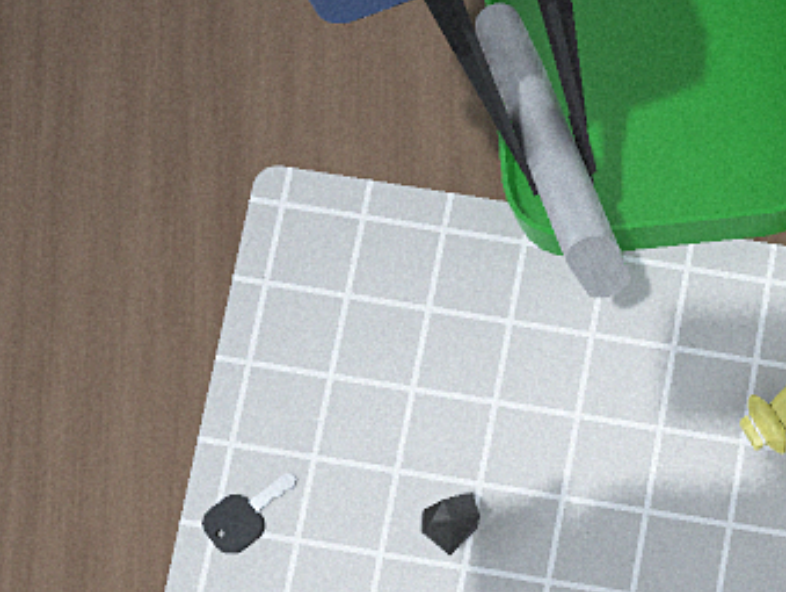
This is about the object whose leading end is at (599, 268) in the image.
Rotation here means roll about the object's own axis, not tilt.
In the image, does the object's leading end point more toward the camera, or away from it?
Toward

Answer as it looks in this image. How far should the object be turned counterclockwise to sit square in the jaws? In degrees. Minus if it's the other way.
-8

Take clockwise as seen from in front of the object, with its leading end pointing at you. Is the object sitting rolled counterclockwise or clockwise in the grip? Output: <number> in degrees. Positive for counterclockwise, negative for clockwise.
+8

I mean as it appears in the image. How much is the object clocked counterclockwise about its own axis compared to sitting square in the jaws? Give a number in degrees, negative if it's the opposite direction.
+8

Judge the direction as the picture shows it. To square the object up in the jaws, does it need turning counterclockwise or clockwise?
Clockwise
